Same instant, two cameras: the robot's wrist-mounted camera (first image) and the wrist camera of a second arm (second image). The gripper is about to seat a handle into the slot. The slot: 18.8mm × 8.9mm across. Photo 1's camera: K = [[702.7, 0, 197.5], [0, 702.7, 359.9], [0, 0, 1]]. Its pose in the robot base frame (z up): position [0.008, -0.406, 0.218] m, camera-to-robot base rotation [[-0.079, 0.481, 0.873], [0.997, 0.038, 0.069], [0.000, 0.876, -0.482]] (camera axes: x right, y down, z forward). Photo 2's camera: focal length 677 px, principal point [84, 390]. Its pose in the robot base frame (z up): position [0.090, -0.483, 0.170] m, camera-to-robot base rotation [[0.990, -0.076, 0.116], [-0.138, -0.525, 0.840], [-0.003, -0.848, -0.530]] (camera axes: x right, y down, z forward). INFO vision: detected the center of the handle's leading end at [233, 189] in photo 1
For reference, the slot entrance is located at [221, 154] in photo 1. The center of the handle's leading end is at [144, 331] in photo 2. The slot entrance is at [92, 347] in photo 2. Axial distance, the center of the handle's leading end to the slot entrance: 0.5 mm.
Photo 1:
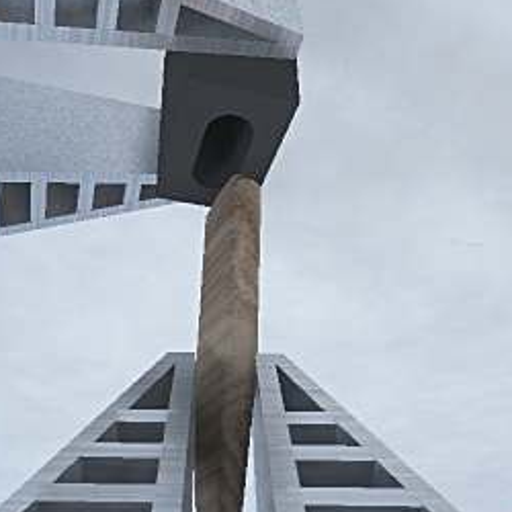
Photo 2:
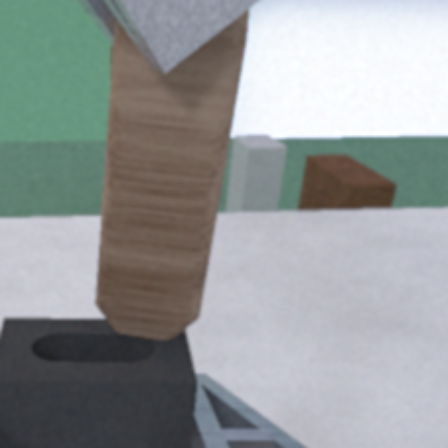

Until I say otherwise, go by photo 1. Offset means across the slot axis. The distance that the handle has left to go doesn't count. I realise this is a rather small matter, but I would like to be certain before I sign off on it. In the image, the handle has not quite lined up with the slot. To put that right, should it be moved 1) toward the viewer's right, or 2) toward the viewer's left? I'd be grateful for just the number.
2
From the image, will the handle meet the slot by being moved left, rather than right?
Yes
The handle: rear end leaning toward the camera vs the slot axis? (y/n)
No
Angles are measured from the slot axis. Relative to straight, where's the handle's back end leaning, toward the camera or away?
It's leaning away from the camera.
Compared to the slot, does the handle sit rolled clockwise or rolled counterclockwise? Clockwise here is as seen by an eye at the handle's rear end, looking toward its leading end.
Clockwise
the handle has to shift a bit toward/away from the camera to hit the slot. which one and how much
toward, 9.0 mm
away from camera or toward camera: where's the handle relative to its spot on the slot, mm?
away from camera, 9.0 mm
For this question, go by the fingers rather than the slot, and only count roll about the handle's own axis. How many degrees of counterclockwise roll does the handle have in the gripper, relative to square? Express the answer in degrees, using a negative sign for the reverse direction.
-25.5
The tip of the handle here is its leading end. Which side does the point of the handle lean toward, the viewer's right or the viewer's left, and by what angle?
The viewer's right, 2.4°
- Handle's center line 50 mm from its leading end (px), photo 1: [222, 428]
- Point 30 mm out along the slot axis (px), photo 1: [221, 286]
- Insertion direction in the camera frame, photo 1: [0.02, -0.87, 0.49]
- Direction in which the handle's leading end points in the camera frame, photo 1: [0.06, -0.90, 0.44]
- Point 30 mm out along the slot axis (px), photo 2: [94, 143]
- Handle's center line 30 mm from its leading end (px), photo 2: [168, 133]
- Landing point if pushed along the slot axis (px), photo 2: [144, 333]
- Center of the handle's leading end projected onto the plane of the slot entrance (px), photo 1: [233, 187]
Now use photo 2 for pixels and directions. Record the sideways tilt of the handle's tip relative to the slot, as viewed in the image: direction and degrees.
Left, 3.3°
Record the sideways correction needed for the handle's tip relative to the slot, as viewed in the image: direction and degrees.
Right, 3.3°
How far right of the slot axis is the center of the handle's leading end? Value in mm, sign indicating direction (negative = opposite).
7.8
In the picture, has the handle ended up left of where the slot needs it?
No
